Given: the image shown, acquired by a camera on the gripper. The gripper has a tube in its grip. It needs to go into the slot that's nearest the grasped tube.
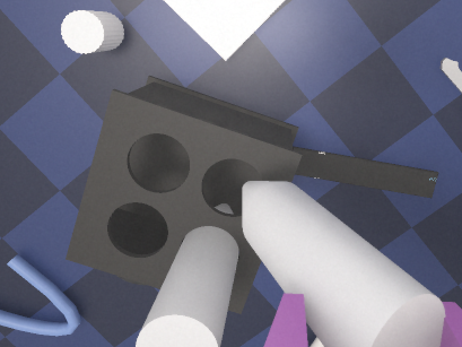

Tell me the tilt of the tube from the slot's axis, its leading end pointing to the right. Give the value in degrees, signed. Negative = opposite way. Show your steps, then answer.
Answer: Leading end at (249, 188)
50 mm back along its center line: (317, 258)
If it were straight, that would be at (230, 273)
The difference has a component of 83.0 px to the right
At about 3.42 px/mm, that's 83.0 / 3.42 = 24.3 mm
Its rear end leans asin(24.3 / 50) = 29° that way, so its leading end points to the left
Final answer: -29
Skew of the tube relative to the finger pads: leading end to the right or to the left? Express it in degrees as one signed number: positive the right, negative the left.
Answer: -30
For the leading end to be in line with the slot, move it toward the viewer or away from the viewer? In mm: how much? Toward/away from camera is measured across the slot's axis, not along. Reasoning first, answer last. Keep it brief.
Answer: Leading end at (249, 188), slot at (232, 188)
Gap along the axis ≈ 1.8 mm
Pushed straight in, it lands at (249, 186)
Its miss has a component of 6.2 px toward the viewer
Scale that way ≈ 2.16 px/mm
Offset = 6.2 / 2.16 = 2.9 mm
Final answer: away, 2.9 mm
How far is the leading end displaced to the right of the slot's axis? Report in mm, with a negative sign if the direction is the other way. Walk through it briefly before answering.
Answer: Leading end at (249, 188), slot at (232, 188)
Gap along the axis ≈ 1.8 mm
Pushed straight in, it lands at (249, 186)
Its miss has a component of 16.0 px to the right
Scale that way ≈ 2.32 px/mm
Offset = 16.0 / 2.32 = 6.9 mm
Final answer: 6.9
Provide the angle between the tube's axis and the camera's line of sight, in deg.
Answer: 36°
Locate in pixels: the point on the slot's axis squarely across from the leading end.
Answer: (231, 190)
